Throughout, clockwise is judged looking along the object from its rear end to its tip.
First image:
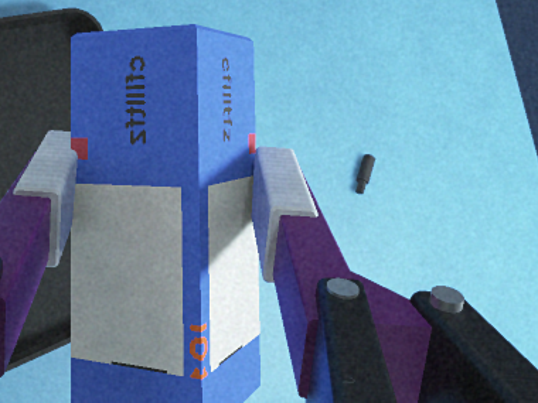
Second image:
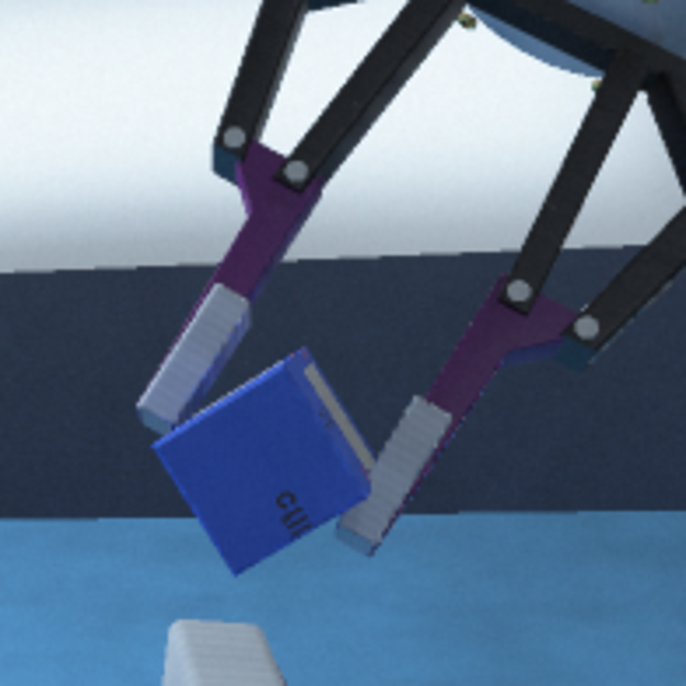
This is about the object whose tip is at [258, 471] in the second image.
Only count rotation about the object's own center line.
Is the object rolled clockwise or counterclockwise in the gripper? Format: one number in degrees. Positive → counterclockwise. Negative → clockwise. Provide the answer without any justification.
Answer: +28

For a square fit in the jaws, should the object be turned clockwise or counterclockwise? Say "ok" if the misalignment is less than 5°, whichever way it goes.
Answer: clockwise

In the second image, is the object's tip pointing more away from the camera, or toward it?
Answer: toward
